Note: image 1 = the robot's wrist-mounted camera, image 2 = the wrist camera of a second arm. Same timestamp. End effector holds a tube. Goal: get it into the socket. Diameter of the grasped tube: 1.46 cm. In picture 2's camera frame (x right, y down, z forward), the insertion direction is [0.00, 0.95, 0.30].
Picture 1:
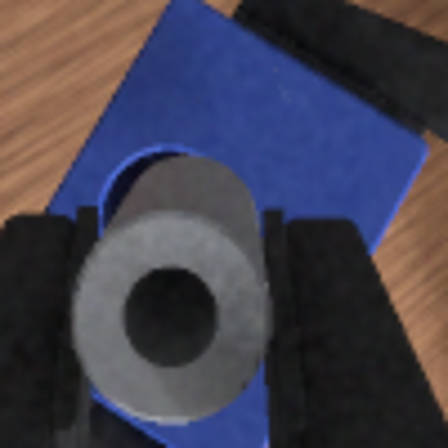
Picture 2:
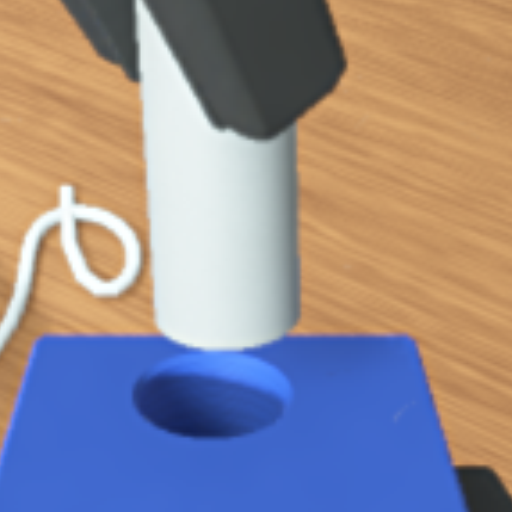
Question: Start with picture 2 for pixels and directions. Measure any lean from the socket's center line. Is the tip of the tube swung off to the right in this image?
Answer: Yes.

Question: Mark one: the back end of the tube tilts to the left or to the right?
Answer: left

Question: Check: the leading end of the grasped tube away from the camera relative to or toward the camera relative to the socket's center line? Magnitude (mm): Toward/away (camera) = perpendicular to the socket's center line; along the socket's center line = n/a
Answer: 2 mm toward

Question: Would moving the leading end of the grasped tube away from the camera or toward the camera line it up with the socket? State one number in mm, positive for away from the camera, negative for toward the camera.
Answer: 2

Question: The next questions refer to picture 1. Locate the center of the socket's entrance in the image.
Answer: (168, 221)

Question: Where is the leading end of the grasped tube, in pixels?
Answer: (190, 225)

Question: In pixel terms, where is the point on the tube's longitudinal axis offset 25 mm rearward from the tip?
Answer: (182, 260)

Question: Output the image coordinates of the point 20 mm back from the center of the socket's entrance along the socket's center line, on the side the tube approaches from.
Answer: (167, 240)

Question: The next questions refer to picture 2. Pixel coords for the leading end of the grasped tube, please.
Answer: (228, 313)

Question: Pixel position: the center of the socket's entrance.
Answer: (212, 392)

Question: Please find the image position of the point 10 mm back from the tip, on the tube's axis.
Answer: (224, 221)

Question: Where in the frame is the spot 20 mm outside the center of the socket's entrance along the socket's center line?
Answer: (211, 216)

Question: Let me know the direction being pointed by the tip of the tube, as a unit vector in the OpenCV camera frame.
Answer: [0.04, 0.96, 0.29]

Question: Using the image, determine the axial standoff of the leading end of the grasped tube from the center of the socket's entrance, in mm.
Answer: 10

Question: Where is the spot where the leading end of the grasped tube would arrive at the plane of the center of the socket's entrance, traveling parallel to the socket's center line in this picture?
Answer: (228, 401)

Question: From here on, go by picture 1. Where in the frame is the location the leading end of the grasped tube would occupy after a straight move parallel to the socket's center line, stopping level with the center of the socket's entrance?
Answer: (189, 216)

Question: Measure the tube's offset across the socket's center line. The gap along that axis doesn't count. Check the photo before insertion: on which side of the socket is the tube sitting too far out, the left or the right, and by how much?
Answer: The right, 2 mm
